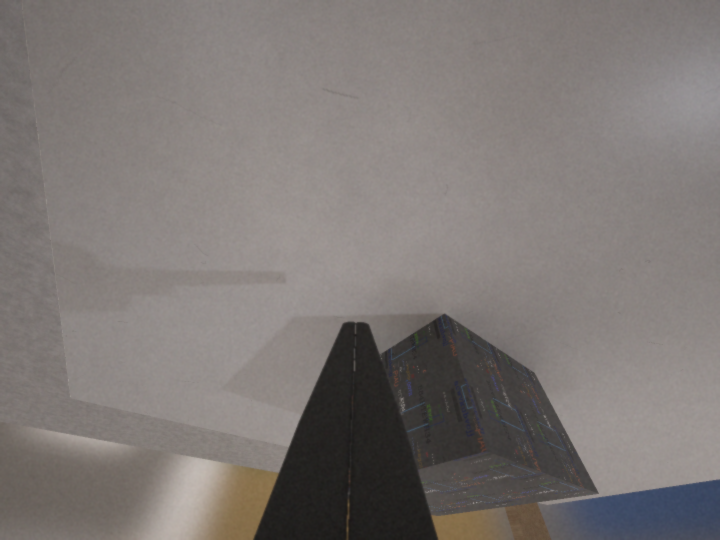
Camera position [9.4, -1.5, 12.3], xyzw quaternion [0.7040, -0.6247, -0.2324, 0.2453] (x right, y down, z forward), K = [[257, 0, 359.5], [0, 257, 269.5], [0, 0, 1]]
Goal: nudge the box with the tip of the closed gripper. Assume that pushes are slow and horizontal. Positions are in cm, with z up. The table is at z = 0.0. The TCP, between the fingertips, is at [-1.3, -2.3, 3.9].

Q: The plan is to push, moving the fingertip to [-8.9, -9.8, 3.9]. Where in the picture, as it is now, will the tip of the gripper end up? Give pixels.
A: [448, 401]

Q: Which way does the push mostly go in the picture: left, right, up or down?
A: right

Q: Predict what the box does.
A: It slides, and turns clockwise by about 20° (seen from above).
